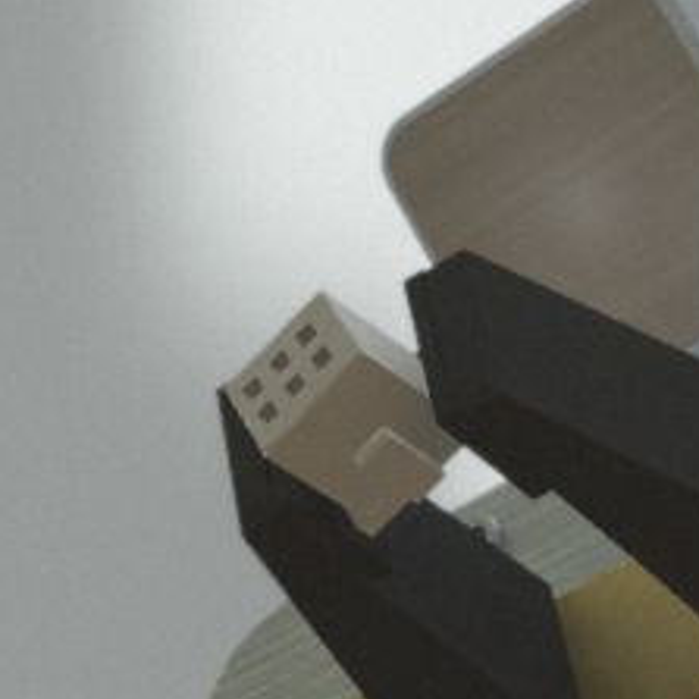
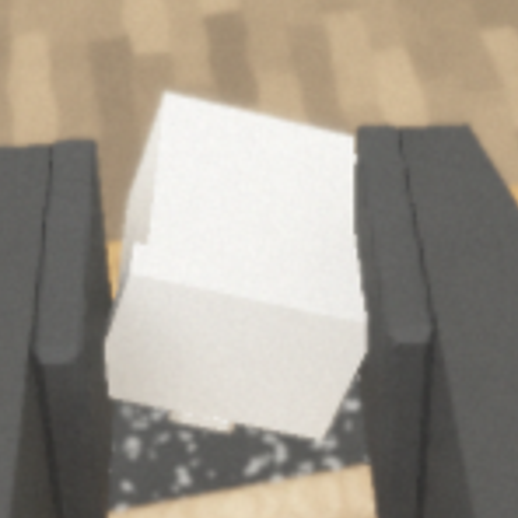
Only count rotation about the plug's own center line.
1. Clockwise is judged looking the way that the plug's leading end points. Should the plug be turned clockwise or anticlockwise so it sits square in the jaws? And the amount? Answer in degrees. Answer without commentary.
anticlockwise, 18°
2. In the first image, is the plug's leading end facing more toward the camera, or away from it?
toward
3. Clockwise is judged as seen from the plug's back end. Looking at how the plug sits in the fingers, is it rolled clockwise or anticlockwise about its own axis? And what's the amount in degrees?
clockwise, 18°
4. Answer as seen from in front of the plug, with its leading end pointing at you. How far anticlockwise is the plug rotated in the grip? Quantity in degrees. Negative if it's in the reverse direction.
18
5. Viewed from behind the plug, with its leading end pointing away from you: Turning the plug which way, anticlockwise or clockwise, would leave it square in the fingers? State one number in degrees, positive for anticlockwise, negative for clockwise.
18
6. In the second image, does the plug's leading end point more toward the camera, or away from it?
away
